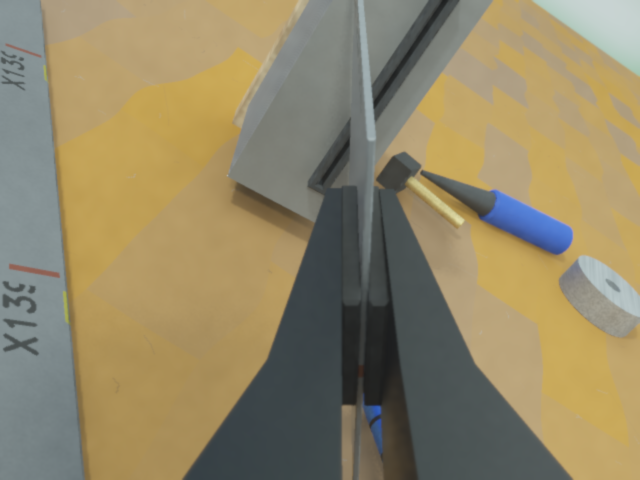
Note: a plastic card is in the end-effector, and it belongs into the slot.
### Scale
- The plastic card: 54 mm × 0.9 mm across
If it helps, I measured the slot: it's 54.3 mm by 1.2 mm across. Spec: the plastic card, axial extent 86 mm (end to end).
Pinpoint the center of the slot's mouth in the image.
(379, 99)
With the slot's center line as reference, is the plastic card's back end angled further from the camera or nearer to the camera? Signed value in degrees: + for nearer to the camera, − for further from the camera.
0
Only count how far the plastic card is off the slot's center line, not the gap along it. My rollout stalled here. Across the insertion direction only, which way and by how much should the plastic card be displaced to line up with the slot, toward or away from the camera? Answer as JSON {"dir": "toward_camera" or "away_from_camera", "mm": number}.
{"dir": "away_from_camera", "mm": 5.8}
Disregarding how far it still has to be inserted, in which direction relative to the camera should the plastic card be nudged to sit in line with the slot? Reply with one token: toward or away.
away
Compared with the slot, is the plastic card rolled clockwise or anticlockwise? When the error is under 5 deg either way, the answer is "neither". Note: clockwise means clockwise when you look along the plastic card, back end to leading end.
anticlockwise
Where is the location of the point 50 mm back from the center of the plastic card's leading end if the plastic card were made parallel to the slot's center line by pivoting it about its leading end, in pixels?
(357, 199)
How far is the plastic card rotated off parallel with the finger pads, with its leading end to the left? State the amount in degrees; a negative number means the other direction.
0
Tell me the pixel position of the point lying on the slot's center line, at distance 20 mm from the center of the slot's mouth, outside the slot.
(383, 133)
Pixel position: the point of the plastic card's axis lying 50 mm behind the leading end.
(357, 199)
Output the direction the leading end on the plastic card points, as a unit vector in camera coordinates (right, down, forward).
[0.03, -0.53, 0.85]
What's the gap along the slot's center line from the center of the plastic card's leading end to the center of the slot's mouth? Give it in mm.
8.0 mm
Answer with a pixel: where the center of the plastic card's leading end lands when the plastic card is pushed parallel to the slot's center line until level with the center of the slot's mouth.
(353, 77)
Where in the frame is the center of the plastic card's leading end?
(353, 90)
